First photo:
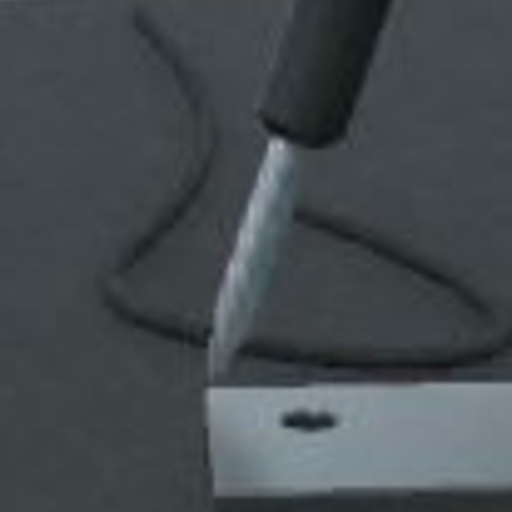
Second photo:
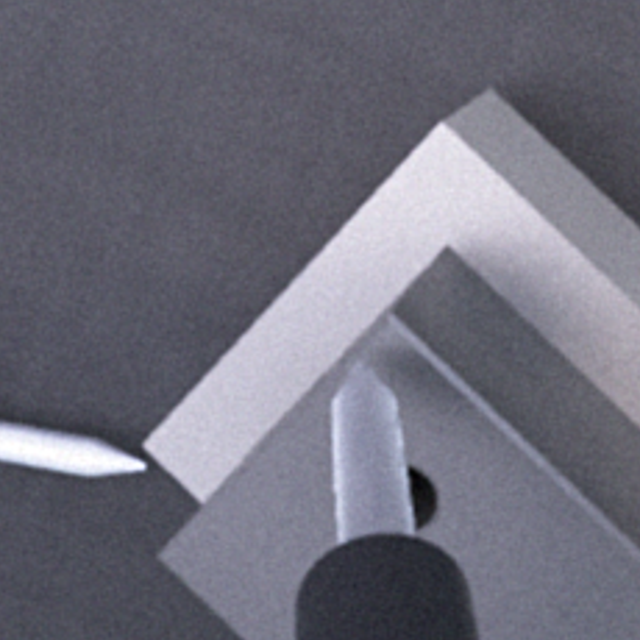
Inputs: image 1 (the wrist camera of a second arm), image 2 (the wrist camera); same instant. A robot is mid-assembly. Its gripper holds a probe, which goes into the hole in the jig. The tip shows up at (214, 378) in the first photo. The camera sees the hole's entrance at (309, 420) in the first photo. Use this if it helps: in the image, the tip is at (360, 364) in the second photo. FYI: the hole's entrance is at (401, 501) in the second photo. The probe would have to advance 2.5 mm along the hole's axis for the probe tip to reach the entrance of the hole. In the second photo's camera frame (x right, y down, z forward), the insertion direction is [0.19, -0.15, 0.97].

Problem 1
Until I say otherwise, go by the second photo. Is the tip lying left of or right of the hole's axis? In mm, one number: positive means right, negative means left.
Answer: -2.9
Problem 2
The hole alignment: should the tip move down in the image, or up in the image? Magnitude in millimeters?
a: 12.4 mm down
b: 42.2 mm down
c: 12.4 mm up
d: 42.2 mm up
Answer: a
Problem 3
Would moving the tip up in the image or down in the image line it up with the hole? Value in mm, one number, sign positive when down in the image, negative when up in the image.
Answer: 12.4
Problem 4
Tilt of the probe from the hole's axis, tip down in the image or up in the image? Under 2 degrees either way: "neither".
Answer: Up
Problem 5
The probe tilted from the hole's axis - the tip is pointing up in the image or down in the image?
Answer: Up
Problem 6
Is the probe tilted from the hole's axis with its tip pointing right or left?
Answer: Left
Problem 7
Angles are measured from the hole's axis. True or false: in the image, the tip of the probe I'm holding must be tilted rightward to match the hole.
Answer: True
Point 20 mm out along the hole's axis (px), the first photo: (310, 251)
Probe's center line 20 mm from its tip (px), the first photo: (268, 217)
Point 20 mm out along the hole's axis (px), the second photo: (342, 613)
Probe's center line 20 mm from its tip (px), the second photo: (373, 502)
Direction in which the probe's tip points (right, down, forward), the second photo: [-0.08, -0.32, 0.94]
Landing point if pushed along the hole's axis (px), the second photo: (367, 355)
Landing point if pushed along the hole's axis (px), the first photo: (214, 399)
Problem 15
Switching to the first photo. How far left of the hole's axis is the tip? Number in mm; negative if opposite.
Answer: 10.9
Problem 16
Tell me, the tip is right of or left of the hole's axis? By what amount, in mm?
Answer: 10.9 mm left
